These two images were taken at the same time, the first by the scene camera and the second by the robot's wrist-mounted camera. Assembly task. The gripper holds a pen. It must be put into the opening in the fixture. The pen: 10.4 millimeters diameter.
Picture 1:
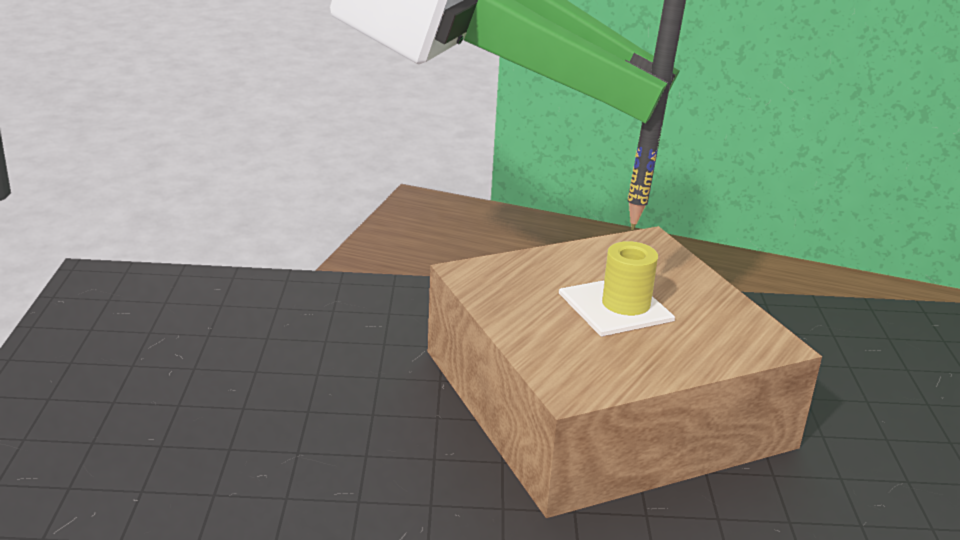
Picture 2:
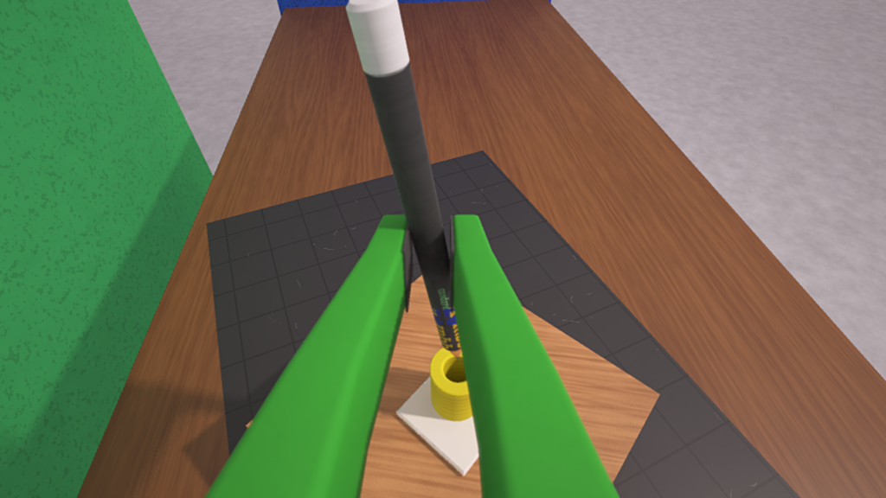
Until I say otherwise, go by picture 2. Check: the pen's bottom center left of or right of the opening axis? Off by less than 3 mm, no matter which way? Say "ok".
ok
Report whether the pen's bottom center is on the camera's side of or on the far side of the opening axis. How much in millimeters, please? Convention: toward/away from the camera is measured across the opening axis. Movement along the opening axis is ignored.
2 mm to the camera's side
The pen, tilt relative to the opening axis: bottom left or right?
right
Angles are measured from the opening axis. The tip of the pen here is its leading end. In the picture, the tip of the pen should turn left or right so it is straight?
left
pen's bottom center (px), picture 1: (632, 229)
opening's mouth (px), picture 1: (633, 252)
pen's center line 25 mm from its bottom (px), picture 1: (641, 183)
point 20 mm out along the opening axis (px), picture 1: (637, 218)
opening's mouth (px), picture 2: (457, 368)
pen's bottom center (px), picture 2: (457, 358)
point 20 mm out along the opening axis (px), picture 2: (458, 345)
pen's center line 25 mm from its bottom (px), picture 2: (450, 326)
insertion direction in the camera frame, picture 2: [0.00, 0.69, 0.73]
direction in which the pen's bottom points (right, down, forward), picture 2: [0.15, 0.69, 0.71]
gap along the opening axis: 13 mm
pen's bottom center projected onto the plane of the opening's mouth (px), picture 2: (457, 372)
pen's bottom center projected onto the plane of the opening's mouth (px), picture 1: (629, 251)
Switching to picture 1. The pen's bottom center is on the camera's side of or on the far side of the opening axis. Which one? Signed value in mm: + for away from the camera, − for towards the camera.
1
